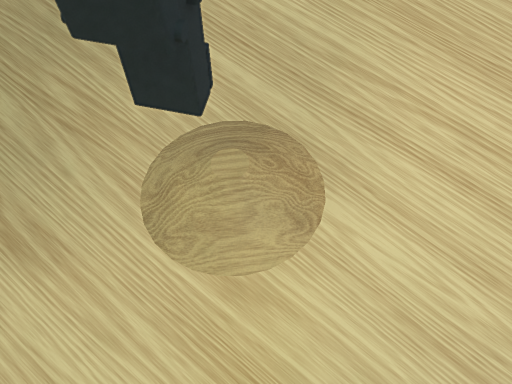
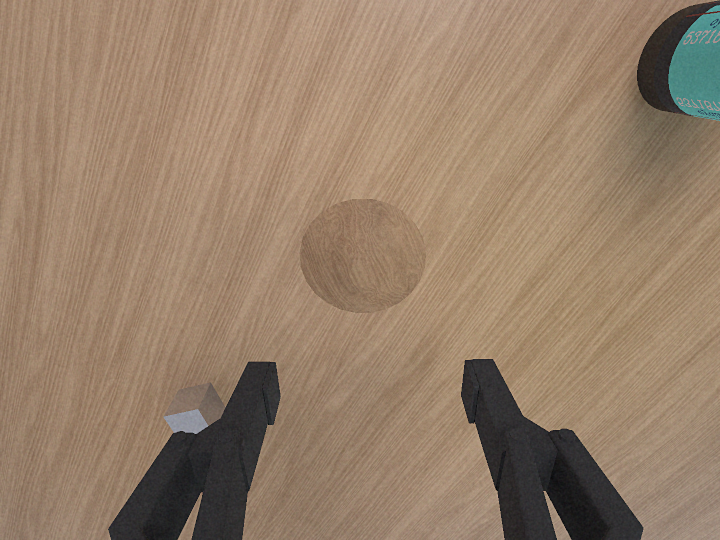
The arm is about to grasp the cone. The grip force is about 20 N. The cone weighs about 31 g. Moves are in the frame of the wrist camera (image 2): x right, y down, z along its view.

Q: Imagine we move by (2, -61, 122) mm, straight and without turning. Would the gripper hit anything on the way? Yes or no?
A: Yes
